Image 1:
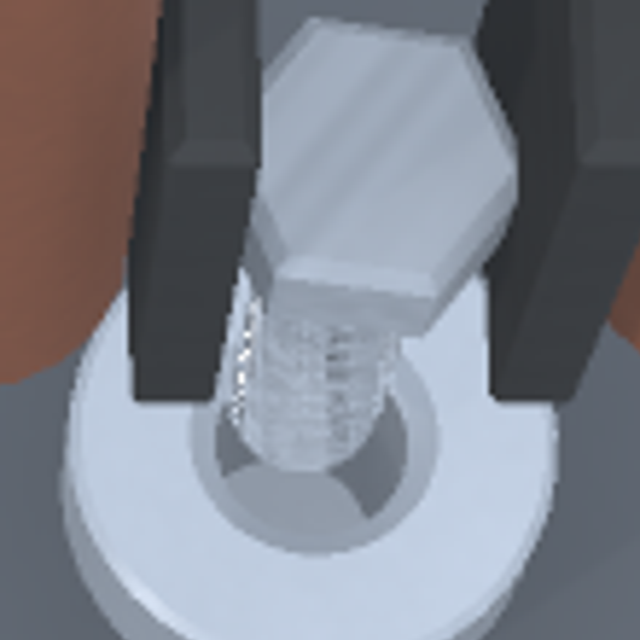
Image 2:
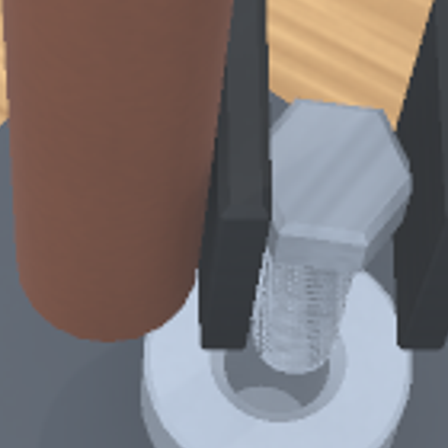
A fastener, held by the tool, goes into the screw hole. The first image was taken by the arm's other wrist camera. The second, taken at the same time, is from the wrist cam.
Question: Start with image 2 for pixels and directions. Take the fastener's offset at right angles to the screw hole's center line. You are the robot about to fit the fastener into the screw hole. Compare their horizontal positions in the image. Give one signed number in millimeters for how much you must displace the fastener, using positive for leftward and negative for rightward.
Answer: +0.7 mm
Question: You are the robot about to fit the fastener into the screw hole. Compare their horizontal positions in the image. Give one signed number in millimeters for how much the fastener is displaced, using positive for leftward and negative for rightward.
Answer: -0.7 mm
